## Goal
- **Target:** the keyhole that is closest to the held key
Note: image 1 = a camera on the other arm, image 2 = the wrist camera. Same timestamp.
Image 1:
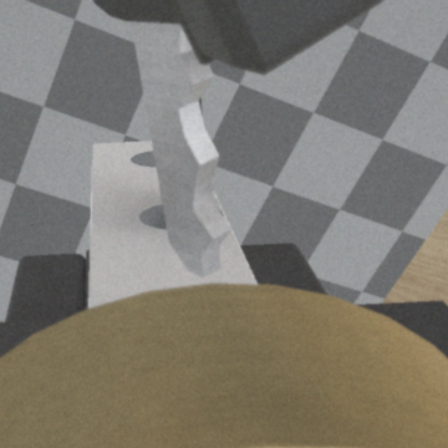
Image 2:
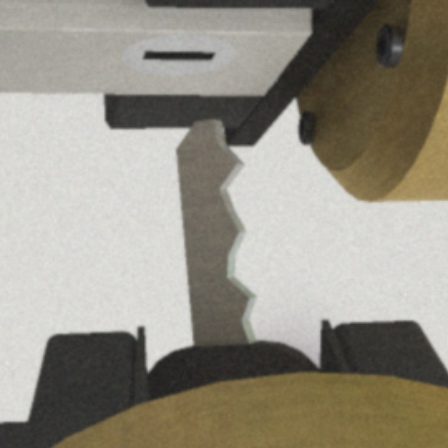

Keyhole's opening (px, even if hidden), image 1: (211, 314)
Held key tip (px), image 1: (204, 269)
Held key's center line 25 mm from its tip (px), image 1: (173, 56)
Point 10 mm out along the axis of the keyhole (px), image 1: (212, 241)
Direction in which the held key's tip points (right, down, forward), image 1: [0.19, 0.85, 0.50]
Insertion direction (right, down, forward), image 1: [0.04, 0.90, 0.44]
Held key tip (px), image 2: (208, 121)
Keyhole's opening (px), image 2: (178, 55)
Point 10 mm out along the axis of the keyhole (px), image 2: (181, 134)
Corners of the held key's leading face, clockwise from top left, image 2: (194, 122), (213, 119), (221, 120), (203, 123)
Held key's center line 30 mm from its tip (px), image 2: (227, 352)
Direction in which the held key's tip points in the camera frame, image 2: [-0.09, -0.98, -0.15]
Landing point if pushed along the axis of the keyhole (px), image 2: (206, 59)
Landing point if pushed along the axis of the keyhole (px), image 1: (204, 329)
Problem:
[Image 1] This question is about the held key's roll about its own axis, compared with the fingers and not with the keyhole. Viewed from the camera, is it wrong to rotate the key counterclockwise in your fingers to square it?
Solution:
Yes
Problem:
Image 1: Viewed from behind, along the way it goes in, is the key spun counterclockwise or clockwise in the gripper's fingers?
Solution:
counterclockwise
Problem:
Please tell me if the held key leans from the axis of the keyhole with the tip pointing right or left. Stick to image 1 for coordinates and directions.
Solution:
Right
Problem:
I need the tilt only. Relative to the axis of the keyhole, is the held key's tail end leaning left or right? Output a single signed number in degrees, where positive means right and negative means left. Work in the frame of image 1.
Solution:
-8
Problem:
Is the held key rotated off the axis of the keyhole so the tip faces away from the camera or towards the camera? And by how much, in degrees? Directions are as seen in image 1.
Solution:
Away, 6°
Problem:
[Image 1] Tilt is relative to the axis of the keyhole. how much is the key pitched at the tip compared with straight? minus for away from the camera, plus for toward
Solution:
-6°
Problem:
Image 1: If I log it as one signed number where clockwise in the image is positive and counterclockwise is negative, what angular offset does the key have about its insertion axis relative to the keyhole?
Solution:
-34°
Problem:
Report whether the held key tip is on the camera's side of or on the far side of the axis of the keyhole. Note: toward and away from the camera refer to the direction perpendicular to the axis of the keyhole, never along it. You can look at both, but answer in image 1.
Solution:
Camera's side
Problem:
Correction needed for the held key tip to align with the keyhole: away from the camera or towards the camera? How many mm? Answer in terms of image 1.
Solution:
Away, 3.9 mm
